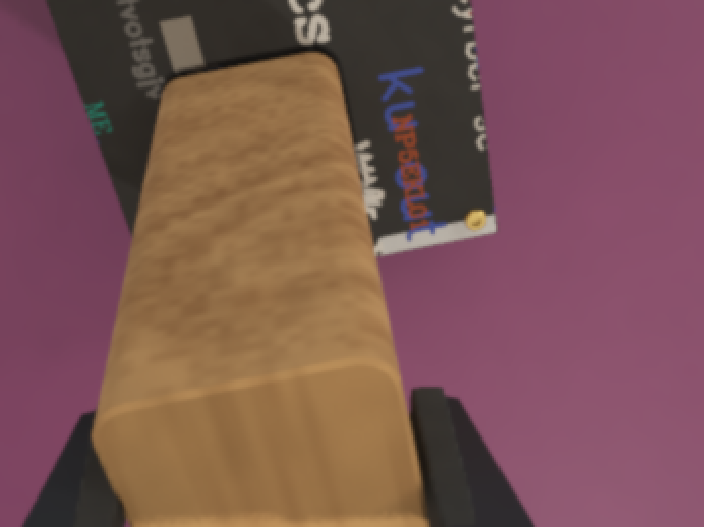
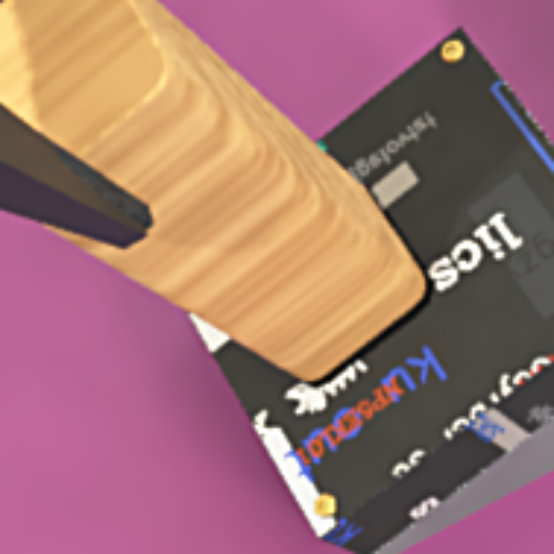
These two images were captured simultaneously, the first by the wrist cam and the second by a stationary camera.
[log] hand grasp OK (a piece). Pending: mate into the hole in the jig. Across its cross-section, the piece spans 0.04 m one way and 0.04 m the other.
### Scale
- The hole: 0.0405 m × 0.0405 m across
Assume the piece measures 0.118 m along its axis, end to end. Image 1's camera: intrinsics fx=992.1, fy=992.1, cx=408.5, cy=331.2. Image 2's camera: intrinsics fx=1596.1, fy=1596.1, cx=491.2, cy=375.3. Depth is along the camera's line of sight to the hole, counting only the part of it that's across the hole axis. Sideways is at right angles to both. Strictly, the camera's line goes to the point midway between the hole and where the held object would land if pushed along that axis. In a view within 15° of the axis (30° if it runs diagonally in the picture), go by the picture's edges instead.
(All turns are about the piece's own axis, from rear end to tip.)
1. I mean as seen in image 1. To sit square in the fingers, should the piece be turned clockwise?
Yes

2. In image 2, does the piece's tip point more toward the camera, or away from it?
Away

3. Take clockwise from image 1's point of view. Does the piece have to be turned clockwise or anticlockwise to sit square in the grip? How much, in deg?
Clockwise, 12 deg

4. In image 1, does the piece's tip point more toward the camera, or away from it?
Away

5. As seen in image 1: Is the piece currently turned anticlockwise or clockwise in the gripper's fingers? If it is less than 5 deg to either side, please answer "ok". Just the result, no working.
Anticlockwise
